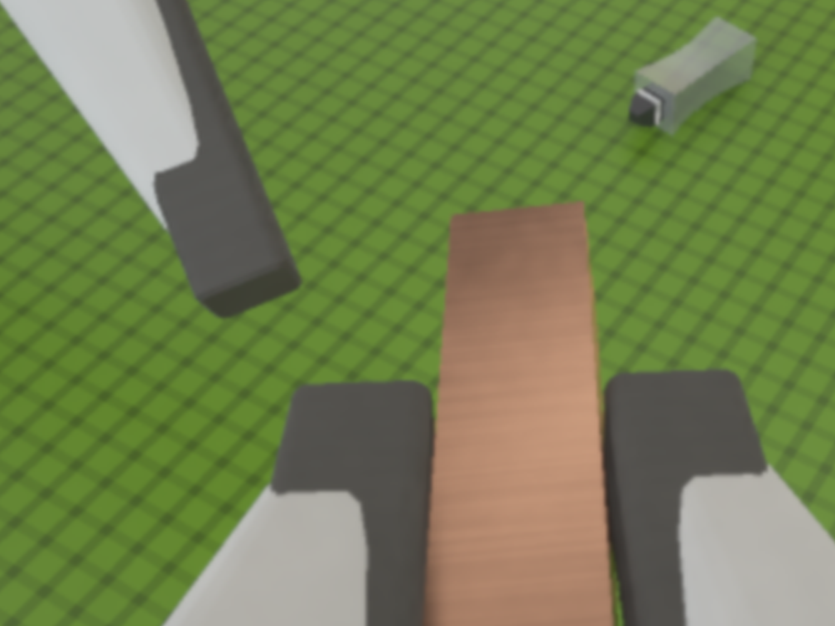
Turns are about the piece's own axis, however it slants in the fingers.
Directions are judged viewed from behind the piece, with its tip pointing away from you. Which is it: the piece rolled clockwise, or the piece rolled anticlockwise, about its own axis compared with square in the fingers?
anticlockwise
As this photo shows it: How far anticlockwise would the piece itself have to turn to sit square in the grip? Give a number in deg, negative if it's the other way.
-6
